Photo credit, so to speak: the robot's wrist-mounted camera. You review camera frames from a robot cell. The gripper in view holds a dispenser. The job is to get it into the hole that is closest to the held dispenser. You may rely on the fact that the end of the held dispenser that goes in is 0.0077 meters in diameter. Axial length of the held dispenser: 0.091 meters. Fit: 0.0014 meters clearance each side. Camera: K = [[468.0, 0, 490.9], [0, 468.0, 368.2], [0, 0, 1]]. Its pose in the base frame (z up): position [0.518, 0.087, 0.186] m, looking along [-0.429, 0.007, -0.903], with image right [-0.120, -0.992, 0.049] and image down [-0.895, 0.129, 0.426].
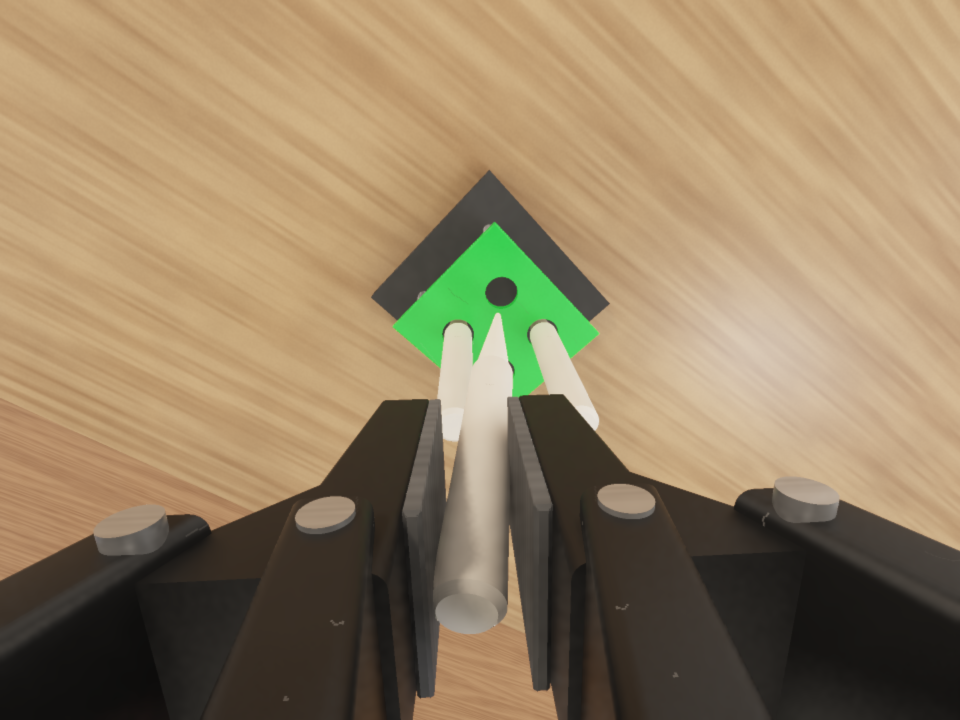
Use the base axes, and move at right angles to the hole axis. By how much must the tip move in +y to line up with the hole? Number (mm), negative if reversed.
-2
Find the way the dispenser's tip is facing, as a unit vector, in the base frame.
[0.03, -0.10, -0.99]
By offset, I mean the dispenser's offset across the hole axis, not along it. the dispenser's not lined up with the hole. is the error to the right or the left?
to the left
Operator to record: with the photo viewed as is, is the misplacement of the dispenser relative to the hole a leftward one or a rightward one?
Leftward
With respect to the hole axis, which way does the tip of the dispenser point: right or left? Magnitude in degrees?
Right, 6°
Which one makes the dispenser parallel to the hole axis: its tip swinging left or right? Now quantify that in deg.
Left, 6°
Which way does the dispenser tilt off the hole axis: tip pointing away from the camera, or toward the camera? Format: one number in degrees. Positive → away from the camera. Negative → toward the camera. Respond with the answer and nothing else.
-1
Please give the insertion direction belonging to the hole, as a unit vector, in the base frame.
[0.00, 0.00, -1.00]
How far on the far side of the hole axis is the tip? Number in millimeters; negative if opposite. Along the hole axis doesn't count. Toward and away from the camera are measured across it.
0
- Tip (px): [497, 315]
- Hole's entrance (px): [501, 293]
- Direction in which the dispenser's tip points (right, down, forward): [0.05, -0.46, 0.89]
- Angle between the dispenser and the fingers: 13°
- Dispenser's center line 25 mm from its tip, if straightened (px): [504, 350]
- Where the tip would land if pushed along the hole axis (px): [494, 295]
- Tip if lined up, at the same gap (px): [506, 313]
